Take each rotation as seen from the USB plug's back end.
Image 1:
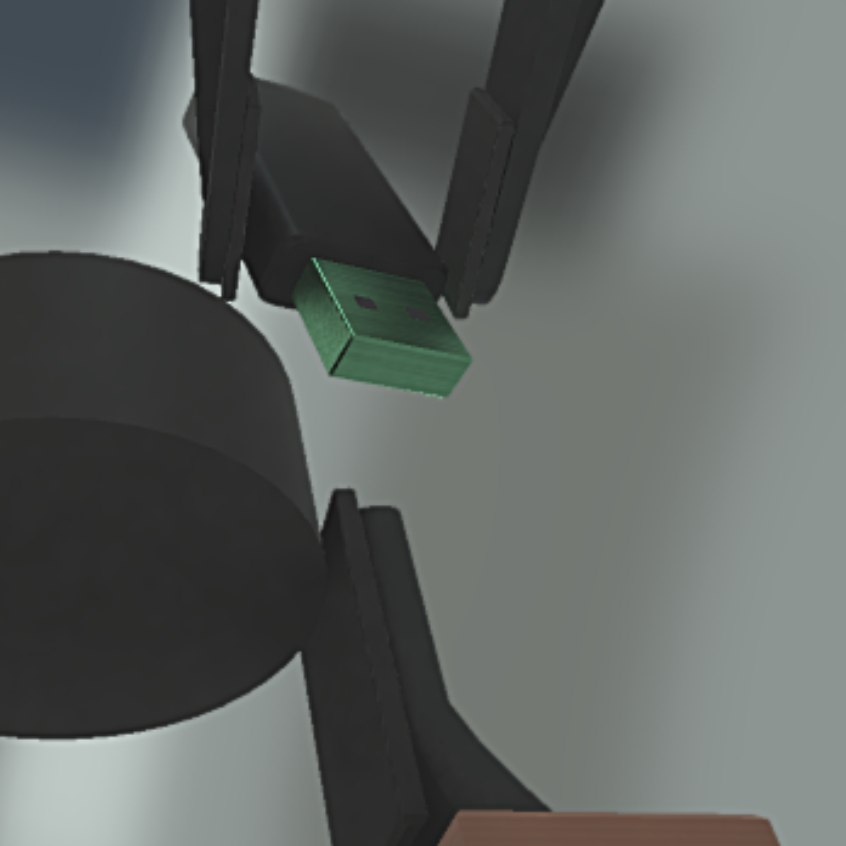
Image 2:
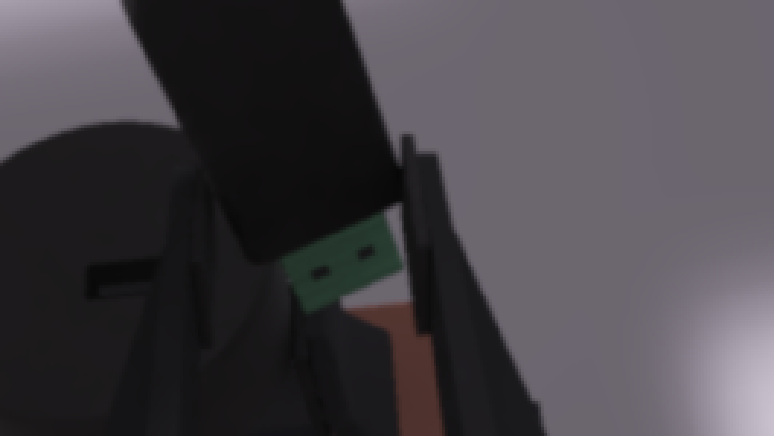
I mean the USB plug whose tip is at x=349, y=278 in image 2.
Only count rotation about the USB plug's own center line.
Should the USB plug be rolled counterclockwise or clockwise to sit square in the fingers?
clockwise
